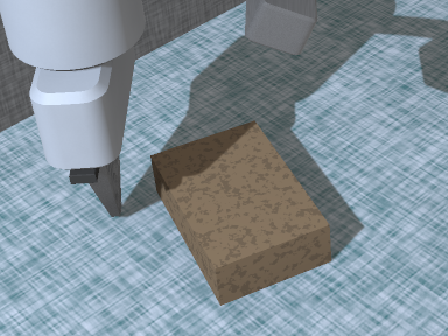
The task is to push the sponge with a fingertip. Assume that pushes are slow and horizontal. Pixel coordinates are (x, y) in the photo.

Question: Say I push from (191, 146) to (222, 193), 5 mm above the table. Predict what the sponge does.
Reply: It slides along with almost no turn.
